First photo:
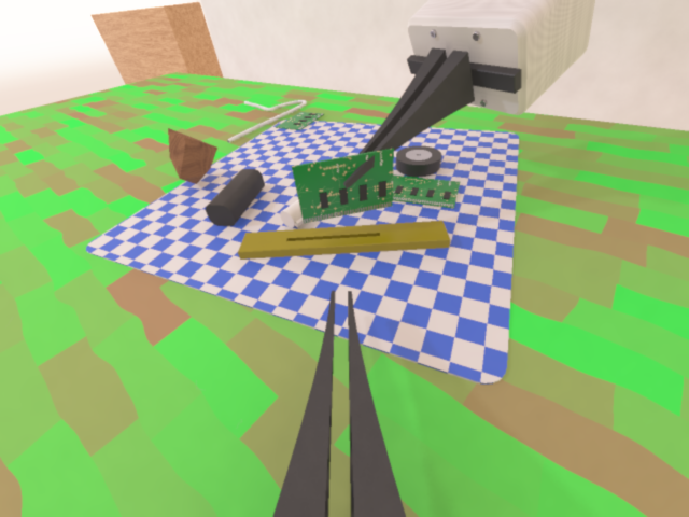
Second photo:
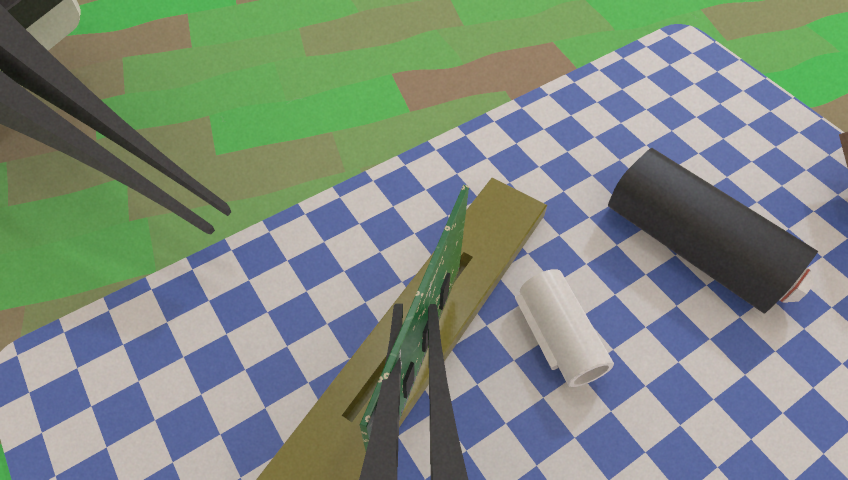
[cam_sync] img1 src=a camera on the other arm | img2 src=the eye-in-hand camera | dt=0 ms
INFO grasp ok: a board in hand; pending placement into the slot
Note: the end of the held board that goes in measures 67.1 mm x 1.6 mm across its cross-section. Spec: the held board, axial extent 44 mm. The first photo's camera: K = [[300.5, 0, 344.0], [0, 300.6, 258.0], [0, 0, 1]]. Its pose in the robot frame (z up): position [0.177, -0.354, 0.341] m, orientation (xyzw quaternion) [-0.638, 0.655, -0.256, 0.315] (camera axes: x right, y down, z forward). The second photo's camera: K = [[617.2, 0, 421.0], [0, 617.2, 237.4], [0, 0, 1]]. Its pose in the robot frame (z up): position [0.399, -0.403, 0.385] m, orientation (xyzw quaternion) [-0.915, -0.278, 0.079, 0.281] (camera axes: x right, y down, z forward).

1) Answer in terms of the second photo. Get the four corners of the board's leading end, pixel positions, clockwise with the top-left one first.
[452, 273], [457, 274], [378, 473], [373, 470]
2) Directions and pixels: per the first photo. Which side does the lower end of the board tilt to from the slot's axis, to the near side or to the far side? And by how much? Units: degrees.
0°
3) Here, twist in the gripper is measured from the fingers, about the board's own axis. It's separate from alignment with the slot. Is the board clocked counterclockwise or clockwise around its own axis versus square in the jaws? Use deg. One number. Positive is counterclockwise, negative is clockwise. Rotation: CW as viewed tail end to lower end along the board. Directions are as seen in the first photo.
-20
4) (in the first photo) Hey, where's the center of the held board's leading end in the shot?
[348, 214]
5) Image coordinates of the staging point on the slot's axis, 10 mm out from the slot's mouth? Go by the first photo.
[331, 226]
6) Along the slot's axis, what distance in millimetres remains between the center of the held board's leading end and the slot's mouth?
11.9 mm
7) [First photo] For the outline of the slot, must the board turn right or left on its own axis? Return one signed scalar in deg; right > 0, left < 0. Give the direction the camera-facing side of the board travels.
-13
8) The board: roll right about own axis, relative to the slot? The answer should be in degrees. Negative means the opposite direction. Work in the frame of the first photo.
13
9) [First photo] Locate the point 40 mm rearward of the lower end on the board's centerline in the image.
[343, 162]
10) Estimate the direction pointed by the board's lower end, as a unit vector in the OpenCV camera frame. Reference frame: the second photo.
[-0.01, 0.56, 0.83]
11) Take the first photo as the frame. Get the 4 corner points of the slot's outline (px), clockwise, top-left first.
[287, 238], [379, 232], [380, 235], [286, 241]
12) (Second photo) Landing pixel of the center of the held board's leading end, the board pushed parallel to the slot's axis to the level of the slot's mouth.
[418, 378]
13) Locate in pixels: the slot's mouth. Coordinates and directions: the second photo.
[412, 329]
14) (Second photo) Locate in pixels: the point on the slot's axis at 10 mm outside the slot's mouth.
[412, 315]
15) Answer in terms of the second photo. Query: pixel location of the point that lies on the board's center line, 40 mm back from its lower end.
[420, 297]
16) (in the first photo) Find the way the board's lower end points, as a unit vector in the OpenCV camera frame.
[0.09, 0.74, 0.67]
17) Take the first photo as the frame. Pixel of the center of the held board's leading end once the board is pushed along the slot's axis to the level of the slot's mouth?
[349, 227]
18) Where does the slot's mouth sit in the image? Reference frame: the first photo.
[332, 237]
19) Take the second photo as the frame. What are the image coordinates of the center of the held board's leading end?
[419, 363]
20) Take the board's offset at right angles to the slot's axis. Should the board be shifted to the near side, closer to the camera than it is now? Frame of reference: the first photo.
Yes
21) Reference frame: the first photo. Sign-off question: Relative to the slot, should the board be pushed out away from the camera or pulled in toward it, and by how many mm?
In toward the camera, 9.6 mm
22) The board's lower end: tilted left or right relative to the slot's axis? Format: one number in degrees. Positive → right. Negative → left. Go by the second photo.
0
